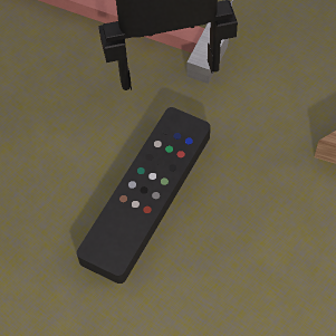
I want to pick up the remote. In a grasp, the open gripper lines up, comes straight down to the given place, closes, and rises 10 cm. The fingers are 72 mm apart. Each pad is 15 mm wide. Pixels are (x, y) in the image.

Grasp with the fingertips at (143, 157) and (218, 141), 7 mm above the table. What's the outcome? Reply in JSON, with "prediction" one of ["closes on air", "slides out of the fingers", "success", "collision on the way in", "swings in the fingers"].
{"prediction": "collision on the way in"}
